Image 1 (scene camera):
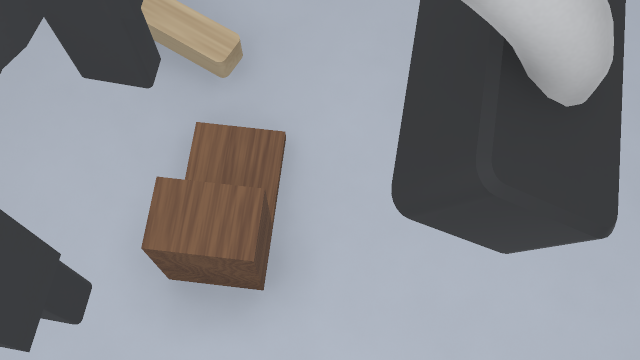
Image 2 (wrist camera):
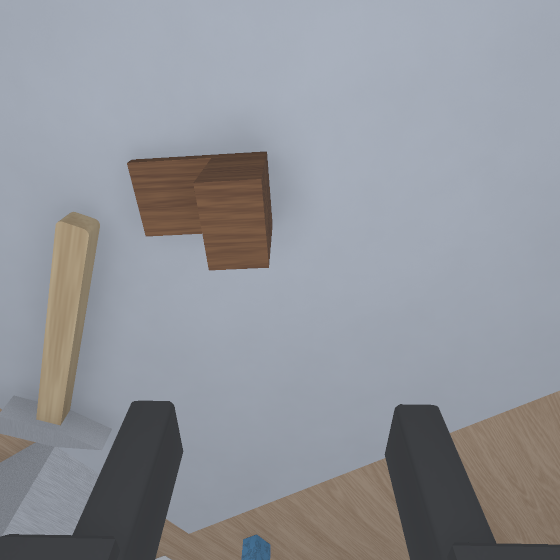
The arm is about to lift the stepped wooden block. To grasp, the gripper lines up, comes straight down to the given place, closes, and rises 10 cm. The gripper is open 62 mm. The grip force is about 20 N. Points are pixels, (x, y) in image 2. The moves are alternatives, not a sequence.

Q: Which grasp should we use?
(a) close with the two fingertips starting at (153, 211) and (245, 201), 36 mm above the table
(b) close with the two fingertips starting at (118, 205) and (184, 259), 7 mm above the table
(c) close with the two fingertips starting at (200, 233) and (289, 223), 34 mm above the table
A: (c)

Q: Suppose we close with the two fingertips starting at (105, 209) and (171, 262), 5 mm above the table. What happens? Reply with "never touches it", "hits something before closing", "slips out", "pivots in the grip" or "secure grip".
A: slips out

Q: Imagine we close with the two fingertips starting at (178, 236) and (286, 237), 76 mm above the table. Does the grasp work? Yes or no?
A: No

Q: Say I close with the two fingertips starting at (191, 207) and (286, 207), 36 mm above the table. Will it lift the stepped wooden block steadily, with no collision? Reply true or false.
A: true

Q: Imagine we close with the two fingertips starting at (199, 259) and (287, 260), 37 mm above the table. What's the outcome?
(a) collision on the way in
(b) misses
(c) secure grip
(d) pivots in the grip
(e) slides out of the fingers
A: e

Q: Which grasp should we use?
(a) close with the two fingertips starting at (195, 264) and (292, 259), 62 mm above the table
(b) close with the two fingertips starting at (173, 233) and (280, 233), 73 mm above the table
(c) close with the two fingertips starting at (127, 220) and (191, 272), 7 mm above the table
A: (a)

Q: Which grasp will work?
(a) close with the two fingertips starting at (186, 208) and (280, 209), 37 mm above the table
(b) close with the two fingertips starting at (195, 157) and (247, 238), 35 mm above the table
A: (a)
